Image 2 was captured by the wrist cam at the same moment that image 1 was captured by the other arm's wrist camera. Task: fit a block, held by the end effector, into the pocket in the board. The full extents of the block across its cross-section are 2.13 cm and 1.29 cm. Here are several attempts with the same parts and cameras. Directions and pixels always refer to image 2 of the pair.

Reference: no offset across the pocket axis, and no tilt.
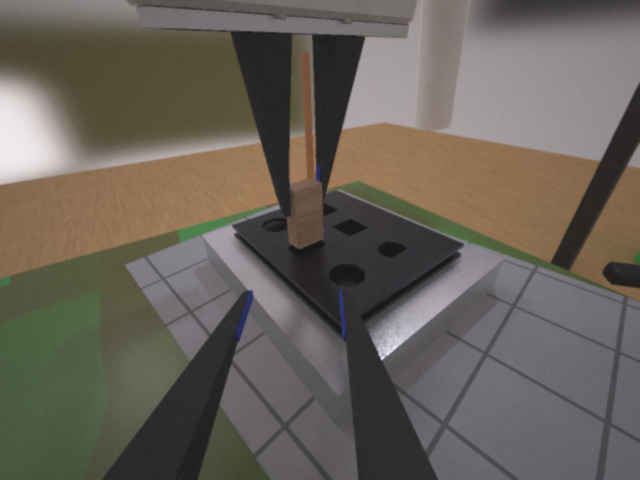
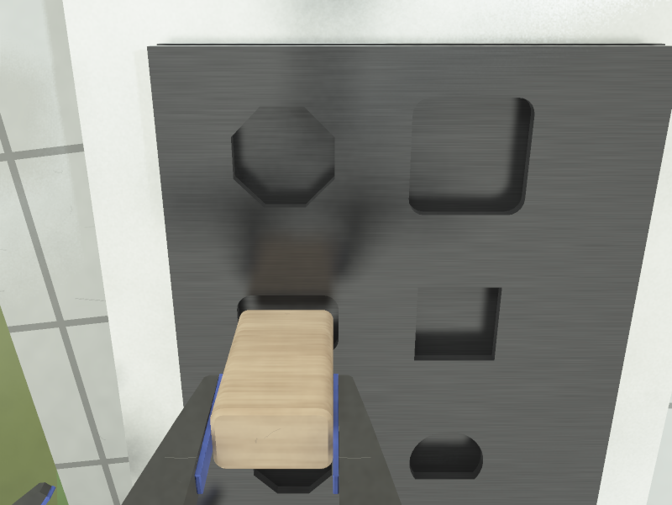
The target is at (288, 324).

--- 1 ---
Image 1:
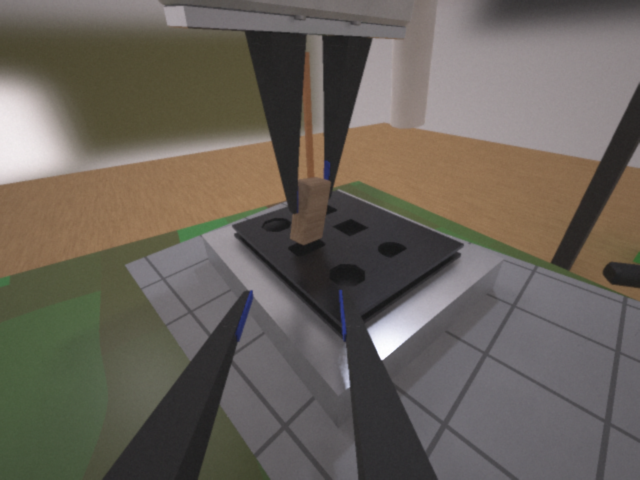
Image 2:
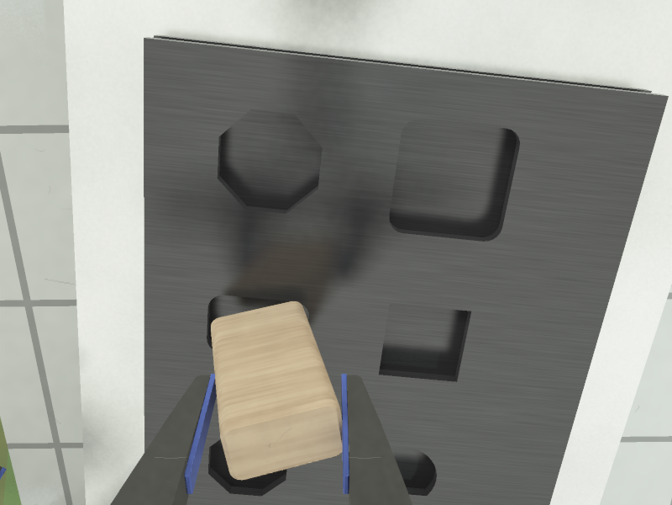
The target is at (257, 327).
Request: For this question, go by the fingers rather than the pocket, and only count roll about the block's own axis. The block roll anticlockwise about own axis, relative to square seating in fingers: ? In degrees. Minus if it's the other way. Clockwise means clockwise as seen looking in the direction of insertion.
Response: 8
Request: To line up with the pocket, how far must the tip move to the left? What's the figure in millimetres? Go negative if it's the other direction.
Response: 0.8
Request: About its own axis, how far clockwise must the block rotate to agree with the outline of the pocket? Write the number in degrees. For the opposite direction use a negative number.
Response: 14
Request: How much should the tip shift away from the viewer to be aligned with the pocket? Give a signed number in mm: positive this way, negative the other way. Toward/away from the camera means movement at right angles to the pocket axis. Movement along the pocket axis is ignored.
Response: 1.7
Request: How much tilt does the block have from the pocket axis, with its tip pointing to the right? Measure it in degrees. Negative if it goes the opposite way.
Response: -12
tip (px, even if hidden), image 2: (260, 331)

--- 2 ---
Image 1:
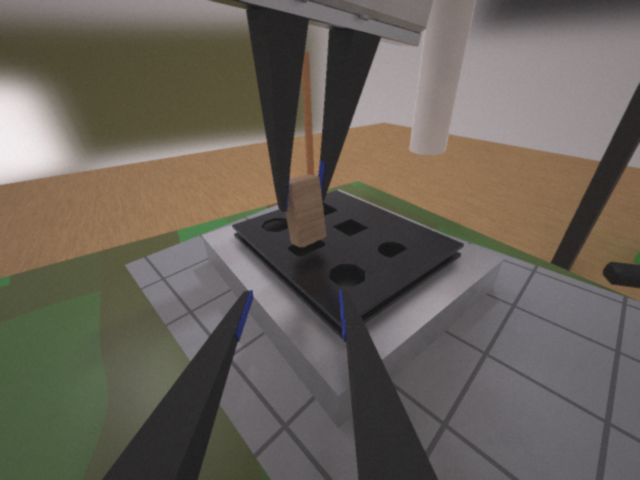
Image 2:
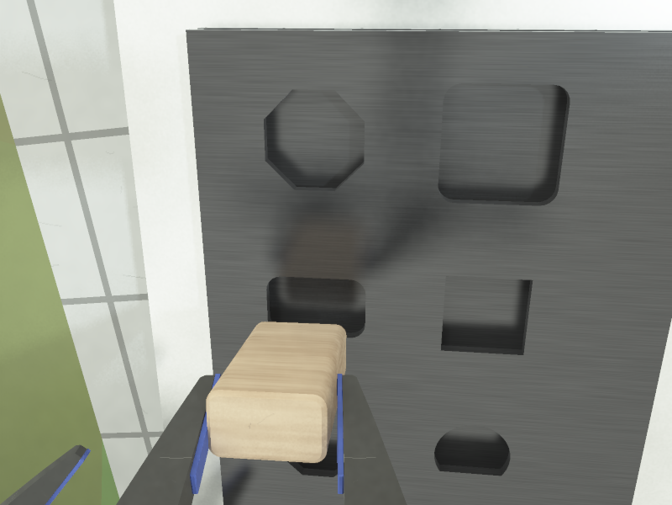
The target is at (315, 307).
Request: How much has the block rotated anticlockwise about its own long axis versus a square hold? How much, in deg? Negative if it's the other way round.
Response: 0
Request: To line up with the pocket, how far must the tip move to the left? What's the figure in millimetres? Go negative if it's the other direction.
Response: -0.4
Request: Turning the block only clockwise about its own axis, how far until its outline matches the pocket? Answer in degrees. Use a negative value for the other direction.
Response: 1
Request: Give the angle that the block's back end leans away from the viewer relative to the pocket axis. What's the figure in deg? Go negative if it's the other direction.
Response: -9
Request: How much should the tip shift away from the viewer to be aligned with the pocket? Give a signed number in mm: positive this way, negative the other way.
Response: -6.9
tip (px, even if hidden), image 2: (300, 348)

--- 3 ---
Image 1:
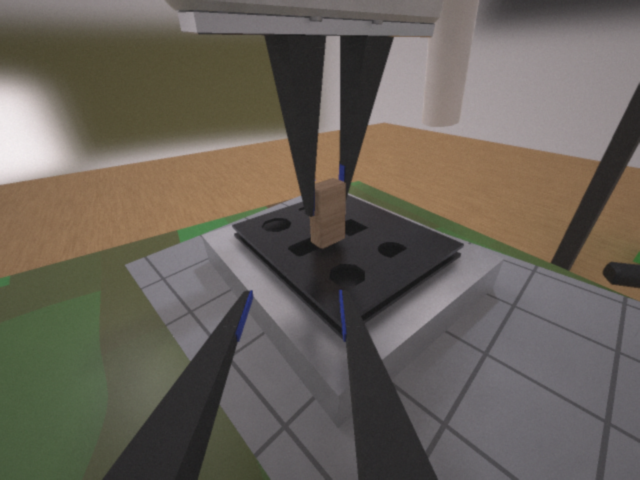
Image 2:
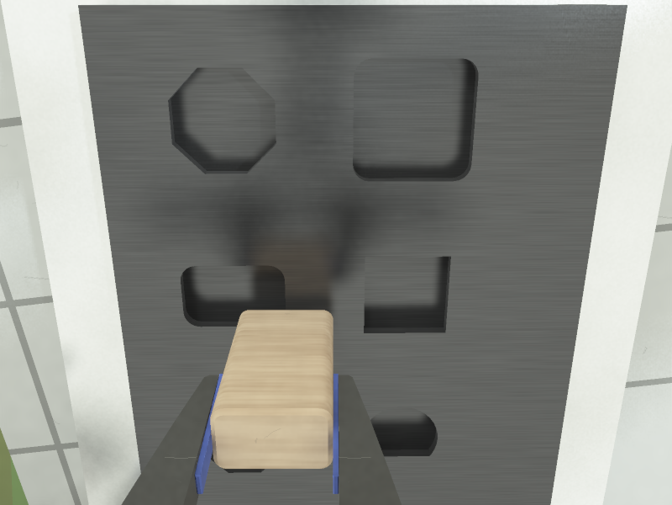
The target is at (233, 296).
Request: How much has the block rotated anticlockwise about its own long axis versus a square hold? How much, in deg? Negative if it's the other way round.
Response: 0
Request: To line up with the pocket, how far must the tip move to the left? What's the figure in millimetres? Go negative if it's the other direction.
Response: 13.7
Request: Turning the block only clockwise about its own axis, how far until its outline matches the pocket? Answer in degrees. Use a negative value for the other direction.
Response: 0
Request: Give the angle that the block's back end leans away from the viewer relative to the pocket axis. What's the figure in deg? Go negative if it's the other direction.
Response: 0
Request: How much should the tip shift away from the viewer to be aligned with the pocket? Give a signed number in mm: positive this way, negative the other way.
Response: -4.9
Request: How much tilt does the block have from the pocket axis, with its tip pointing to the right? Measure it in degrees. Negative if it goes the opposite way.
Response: 1
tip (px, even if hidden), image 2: (287, 333)

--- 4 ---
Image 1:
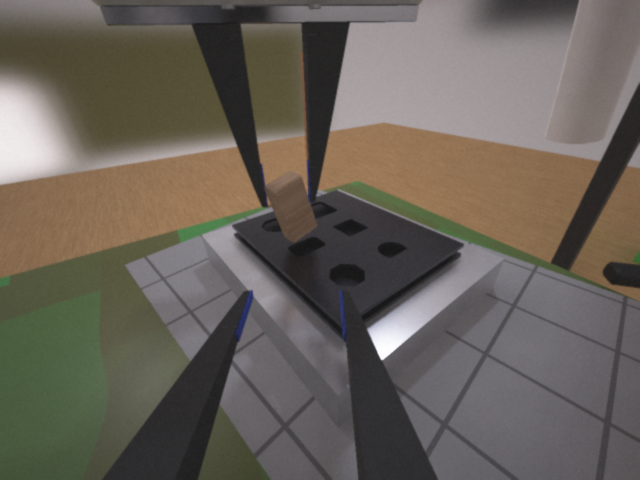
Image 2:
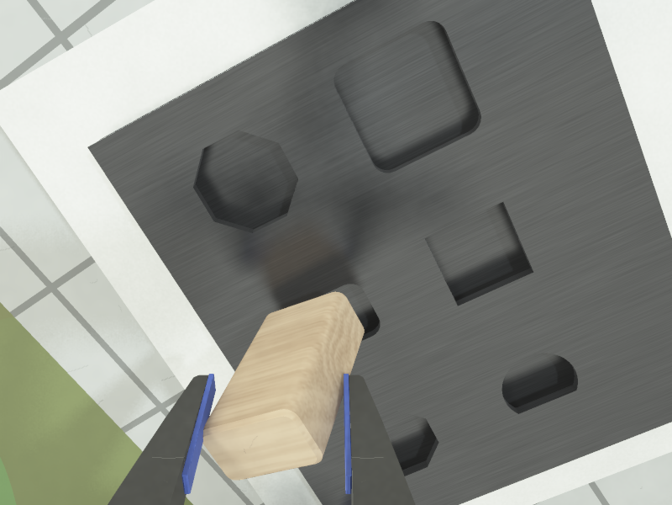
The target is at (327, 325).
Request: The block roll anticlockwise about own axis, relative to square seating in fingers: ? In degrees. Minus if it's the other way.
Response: 28
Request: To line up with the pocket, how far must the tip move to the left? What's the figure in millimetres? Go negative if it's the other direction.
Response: -2.9
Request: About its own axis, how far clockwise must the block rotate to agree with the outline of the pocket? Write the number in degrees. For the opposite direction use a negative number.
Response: 0
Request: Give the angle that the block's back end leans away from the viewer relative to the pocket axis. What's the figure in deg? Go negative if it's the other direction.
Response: 8
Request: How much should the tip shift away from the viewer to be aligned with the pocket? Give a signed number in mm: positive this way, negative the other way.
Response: 5.0
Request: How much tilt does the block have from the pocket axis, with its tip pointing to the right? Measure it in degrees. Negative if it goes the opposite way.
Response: 13
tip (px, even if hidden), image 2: (315, 323)
